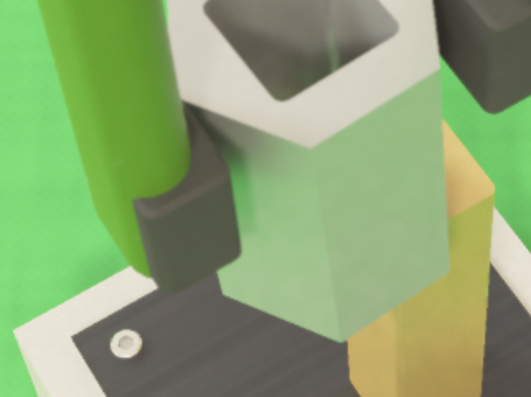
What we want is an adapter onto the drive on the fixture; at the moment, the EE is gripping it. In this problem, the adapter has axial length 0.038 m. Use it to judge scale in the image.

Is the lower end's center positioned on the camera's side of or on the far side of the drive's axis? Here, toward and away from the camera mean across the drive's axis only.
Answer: Camera's side
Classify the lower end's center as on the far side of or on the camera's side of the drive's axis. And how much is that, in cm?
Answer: 0.62 cm to the camera's side
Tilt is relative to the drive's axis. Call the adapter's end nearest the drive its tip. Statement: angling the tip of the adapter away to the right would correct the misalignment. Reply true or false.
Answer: false
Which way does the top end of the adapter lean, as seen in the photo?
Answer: Left
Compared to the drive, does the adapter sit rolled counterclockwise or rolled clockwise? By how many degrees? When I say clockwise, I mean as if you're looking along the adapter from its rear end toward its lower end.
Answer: 2 degrees counterclockwise
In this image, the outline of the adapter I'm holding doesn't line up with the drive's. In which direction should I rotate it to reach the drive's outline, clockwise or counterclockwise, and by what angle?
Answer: Clockwise, 2°.
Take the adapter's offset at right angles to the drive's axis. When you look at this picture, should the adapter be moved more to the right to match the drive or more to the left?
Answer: right
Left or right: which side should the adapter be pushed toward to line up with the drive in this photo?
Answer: right
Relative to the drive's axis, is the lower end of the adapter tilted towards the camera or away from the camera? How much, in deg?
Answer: 0 degrees
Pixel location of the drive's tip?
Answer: (415, 175)
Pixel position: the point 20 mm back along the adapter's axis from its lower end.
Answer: (316, 126)
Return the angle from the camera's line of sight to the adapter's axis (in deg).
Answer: 29
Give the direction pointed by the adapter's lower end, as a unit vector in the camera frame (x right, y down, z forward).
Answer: [0.05, 0.55, 0.83]
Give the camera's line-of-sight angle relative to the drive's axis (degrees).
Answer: 30
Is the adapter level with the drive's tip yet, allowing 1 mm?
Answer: Yes
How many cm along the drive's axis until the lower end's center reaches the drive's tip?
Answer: 0.06 cm
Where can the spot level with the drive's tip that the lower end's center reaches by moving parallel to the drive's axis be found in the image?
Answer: (332, 229)
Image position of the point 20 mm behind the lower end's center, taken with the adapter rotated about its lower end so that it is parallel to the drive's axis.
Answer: (324, 125)
